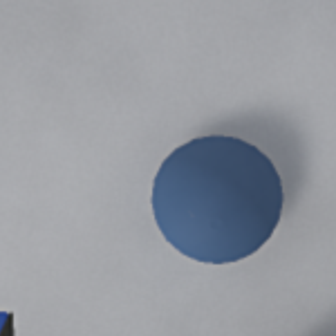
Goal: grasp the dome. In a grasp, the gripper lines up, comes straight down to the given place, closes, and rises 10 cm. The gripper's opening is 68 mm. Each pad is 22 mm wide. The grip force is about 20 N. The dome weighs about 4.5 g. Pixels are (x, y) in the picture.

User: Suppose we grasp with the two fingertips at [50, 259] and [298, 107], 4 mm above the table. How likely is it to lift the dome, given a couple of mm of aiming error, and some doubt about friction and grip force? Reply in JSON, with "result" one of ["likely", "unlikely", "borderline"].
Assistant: {"result": "likely"}
